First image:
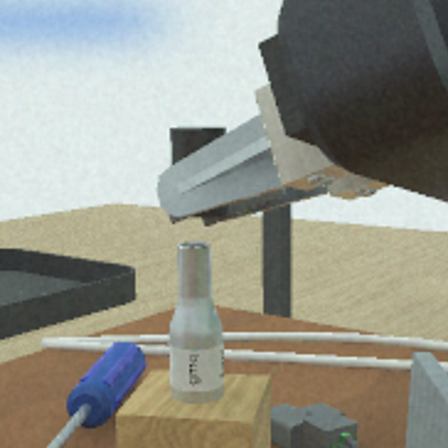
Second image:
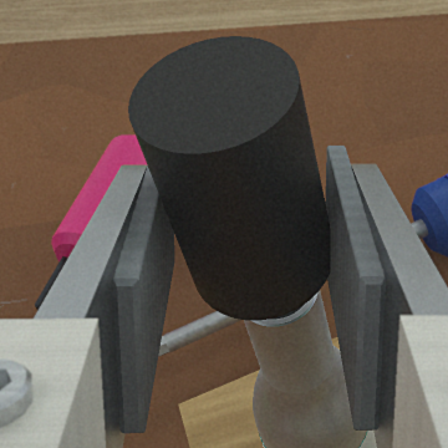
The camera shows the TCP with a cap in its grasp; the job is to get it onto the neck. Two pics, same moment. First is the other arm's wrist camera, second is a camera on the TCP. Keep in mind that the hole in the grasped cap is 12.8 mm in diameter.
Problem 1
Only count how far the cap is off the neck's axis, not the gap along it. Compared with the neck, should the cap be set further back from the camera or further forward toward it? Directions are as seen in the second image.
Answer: Further back

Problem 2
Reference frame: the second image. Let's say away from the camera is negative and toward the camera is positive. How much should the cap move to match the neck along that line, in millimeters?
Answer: -2.4 mm
